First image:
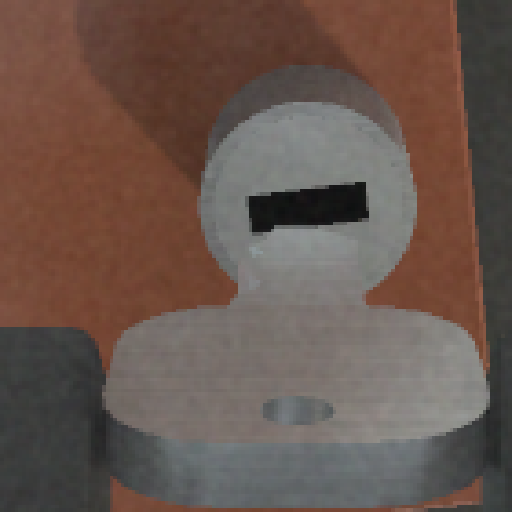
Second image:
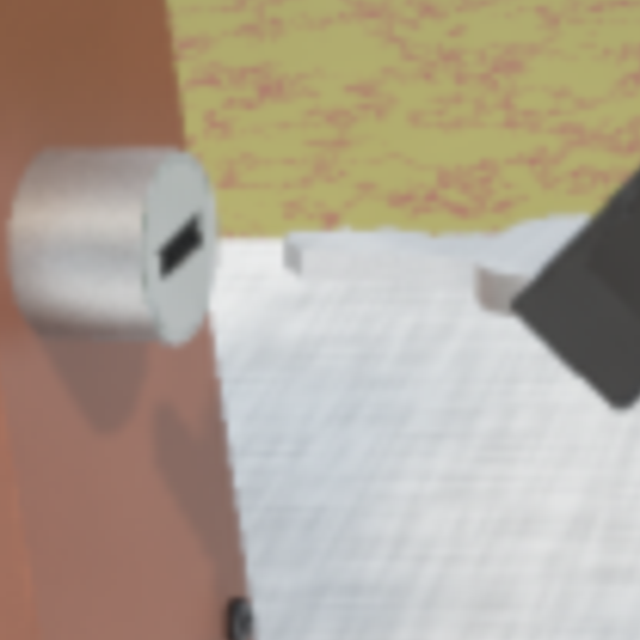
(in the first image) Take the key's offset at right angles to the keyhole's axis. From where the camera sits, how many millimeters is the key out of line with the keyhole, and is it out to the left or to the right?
1.2 mm, to the left
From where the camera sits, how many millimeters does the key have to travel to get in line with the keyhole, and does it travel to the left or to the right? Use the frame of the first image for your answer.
1.2 mm, to the right
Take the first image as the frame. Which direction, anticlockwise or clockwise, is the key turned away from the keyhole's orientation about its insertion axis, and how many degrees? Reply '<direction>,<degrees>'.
clockwise,8
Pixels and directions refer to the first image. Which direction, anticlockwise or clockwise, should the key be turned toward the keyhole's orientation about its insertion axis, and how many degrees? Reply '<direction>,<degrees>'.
anticlockwise,8
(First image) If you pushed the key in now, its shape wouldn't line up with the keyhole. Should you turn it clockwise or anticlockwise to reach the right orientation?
Turn it anticlockwise.
